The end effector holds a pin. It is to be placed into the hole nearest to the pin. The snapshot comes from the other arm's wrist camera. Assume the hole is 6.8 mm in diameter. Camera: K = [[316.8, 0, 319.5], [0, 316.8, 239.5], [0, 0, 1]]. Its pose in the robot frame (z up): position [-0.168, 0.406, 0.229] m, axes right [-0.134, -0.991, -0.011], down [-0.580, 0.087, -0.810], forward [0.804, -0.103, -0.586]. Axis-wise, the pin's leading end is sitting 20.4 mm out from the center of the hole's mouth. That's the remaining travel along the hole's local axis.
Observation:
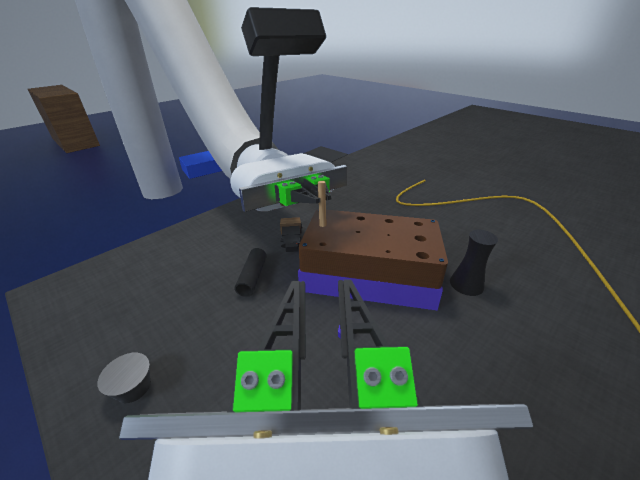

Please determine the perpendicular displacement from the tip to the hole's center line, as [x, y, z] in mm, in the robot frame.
[0.1, 0.0, 0.0]
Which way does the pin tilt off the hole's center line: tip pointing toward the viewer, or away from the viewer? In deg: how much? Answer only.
toward, 4°
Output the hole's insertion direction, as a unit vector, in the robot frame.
[-0.08, 0.03, -1.00]
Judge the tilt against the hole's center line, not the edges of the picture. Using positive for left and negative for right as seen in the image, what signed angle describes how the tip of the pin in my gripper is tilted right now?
-2°
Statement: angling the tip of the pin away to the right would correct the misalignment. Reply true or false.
false
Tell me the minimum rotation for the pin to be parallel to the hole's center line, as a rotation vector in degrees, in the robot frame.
[2, -4, 0]
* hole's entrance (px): [322, 244]
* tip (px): [322, 225]
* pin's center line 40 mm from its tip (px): [321, 182]
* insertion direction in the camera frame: [-0.01, 0.85, 0.52]
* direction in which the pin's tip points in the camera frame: [0.03, 0.89, 0.46]
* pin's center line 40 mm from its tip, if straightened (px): [323, 183]
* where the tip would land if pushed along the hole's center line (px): [322, 244]
